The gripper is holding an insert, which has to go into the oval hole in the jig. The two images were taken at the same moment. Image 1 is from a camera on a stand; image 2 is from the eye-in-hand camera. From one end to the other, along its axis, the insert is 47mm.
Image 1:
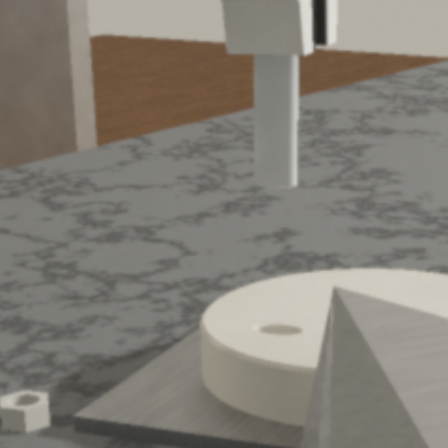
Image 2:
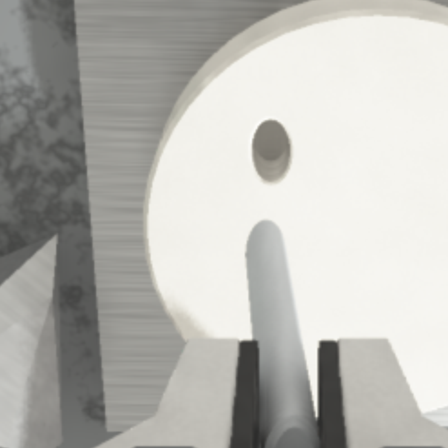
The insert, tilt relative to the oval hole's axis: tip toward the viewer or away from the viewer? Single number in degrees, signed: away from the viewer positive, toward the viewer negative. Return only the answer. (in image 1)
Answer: -3
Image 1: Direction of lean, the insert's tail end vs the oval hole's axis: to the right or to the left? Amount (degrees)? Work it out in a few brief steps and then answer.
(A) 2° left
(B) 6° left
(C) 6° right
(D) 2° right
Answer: Tip at x=274, y=187
30 mm back along its center line: x=275, y=72
If it were straight, that would be at x=272, y=73
The difference has a component of 3.7 px to the right
At about 3.86 px/mm, that's 3.7 / 3.86 = 1.0 mm
Its tail end leans asin(1.0 / 30) = 2° that way, so its tip points to the left
Final answer: D
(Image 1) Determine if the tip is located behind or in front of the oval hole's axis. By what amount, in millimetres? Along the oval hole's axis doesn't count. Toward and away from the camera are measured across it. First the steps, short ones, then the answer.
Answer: Image 1: tip at x=274, y=187, oval hole at x=277, y=329
Image 2: tip at x=265, y=252, oval hole at x=270, y=151
Let g be the gap along the axis, d the offset away from image 1's camera, and s the offset to the right in image 1
s ≈ 0.2 mm
In image 1 it looks 37.8 mm out along the axis: 0.95 g + 0.32 d = 37.8
In image 2 it looks -0.9 mm across the axis (right is positive): 0.92 d + 0.39 s = -0.9
Solving: g = 40.1 mm, d = -1.1 mm
Final answer: 1.1 mm in front
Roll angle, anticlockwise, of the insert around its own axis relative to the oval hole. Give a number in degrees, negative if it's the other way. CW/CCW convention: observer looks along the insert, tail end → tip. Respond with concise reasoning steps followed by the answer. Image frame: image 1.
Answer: Across its tip, its midline runs from x=257, y=185 to x=292, y=188
Matched to the oval hole, that would run from x=257, y=185 to x=292, y=188
So it's rolled about 0°
Final answer: 0
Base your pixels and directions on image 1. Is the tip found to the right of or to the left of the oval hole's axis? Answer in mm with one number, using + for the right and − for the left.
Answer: +0.2
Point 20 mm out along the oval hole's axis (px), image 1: x=276, y=259
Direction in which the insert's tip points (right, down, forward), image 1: [0.00, 0.96, 0.27]
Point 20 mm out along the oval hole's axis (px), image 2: x=271, y=193
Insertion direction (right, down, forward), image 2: [-0.02, -0.31, 0.95]
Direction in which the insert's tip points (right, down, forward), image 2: [-0.09, -0.31, 0.95]
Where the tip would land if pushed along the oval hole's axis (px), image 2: x=266, y=154
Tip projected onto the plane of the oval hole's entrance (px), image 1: x=278, y=330
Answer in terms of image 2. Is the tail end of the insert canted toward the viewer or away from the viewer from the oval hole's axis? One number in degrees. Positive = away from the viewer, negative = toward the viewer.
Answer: 0
